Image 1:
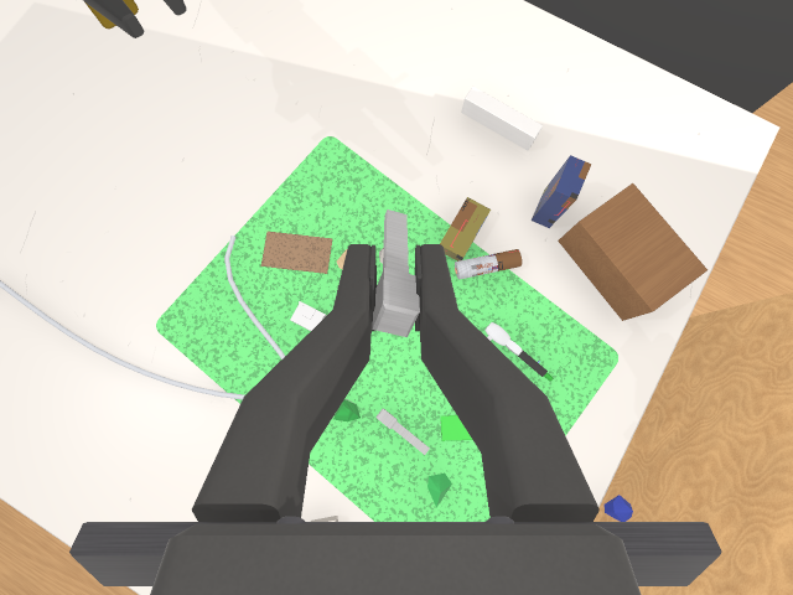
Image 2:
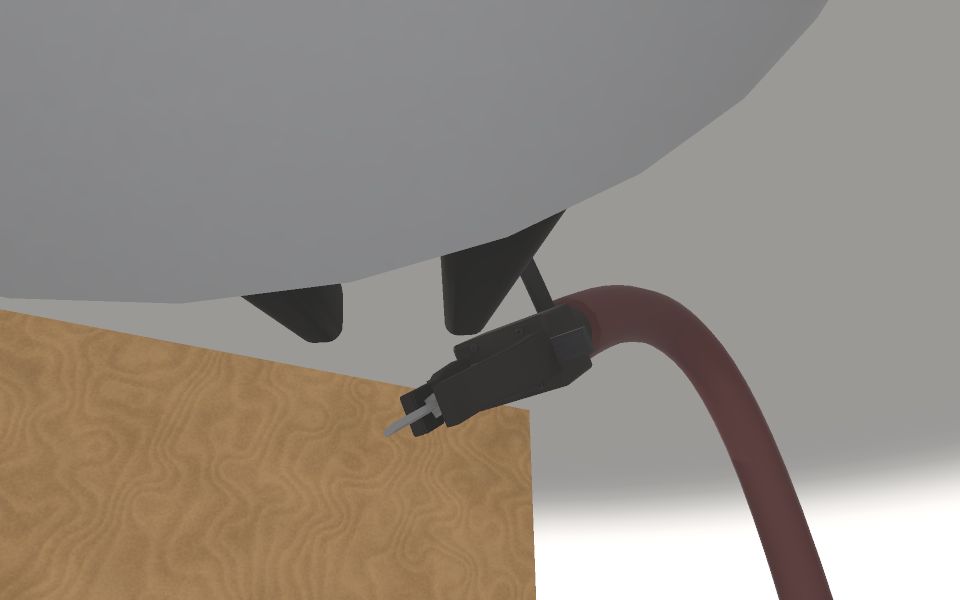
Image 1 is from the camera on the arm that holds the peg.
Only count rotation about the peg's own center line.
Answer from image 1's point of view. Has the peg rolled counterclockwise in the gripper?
no
